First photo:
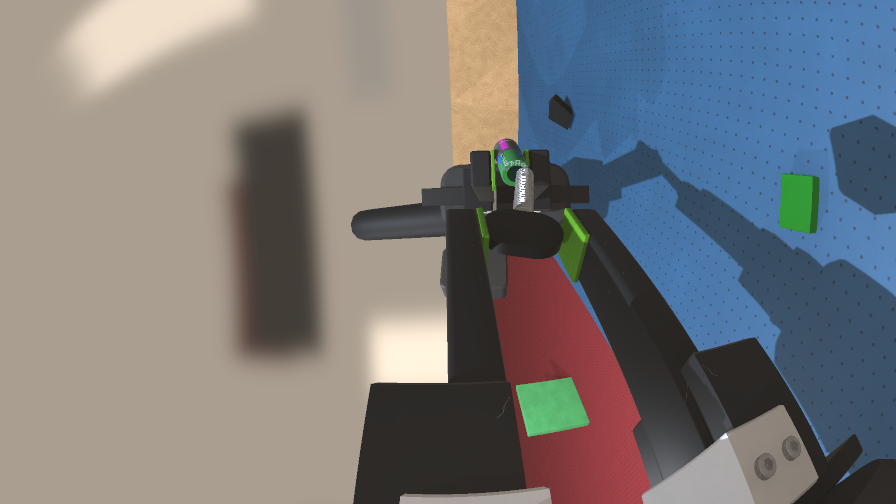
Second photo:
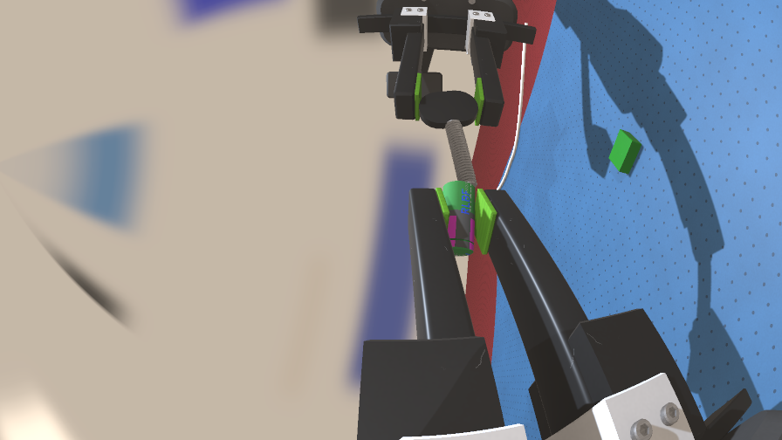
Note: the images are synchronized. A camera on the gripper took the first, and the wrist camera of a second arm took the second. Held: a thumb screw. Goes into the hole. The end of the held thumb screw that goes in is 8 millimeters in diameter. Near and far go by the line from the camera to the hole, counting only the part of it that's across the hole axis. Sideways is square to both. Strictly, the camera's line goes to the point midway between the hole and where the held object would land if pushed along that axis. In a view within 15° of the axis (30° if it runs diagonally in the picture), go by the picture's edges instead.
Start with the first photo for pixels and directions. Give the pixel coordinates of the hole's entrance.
[516, 173]
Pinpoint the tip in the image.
[524, 174]
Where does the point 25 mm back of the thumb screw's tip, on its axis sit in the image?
[523, 206]
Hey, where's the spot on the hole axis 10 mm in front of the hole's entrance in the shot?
[520, 184]
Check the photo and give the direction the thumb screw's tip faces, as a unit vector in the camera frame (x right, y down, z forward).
[0.21, -0.66, 0.72]
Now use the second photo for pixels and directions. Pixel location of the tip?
[468, 186]
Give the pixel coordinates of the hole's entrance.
[459, 187]
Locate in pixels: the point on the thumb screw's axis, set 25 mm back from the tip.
[455, 136]
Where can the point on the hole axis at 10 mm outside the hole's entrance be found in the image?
[459, 166]
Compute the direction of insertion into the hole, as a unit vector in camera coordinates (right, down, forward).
[-0.13, 0.94, -0.32]
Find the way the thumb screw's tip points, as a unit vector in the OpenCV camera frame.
[0.10, 0.94, -0.32]
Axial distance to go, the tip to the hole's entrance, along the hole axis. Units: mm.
1.0 mm
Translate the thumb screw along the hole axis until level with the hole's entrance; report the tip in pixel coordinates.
[468, 188]
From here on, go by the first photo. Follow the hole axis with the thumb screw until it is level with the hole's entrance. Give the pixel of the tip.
[524, 173]
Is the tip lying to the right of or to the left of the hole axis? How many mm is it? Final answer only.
3.4 mm right
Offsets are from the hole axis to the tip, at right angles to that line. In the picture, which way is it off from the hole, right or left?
right
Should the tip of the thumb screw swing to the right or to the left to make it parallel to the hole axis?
left
